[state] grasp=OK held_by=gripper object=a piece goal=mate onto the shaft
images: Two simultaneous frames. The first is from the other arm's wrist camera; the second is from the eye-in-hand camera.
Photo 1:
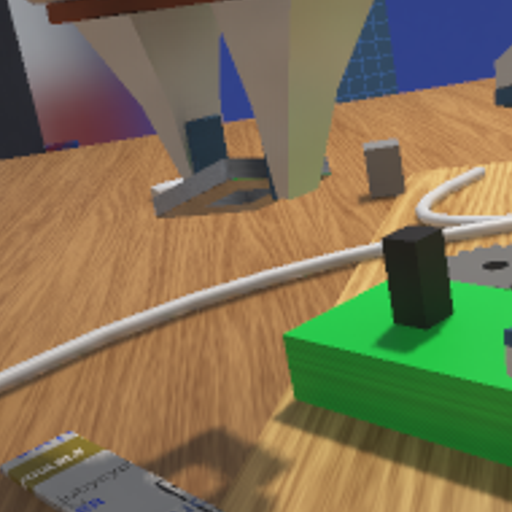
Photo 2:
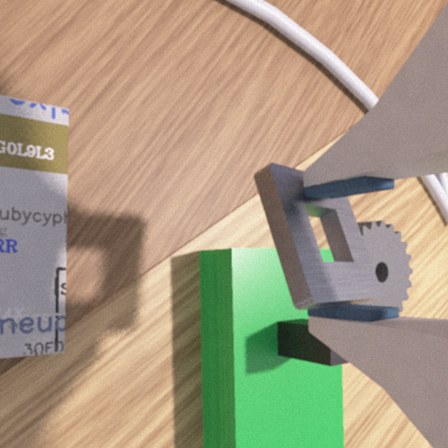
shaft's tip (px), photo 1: x=411, y=232
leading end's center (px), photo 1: x=244, y=197
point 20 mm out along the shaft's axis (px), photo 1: x=401, y=161
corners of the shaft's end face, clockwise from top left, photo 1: x=380, y=237, x=409, y=224, x=442, y=228, x=414, y=241
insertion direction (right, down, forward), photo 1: [0.14, 0.95, 0.28]
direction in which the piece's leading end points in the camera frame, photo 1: [0.25, 0.96, -0.12]
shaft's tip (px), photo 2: x=343, y=344
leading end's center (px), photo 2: x=312, y=242
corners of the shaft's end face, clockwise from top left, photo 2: x=330, y=327, x=355, y=324, x=356, y=361, x=330, y=366
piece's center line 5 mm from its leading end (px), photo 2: x=328, y=234
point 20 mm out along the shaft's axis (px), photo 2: x=396, y=353
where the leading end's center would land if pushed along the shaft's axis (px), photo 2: x=271, y=245
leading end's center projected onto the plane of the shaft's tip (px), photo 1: x=255, y=255
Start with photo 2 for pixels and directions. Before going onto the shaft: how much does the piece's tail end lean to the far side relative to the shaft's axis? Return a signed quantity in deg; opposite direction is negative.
+11.2
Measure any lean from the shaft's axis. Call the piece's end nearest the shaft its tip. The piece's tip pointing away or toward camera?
toward
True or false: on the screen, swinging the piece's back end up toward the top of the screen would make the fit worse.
True
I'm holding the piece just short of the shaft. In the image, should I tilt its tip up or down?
Up
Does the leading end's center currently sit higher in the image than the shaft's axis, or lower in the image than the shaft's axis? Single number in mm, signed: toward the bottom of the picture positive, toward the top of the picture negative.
-28.7
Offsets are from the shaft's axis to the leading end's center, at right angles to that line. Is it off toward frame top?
Yes
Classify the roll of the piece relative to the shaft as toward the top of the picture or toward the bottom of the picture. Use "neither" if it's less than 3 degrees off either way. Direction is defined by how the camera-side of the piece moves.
neither
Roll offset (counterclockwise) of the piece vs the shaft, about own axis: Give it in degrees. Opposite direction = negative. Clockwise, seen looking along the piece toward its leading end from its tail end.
+1.1
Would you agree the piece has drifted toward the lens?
Yes
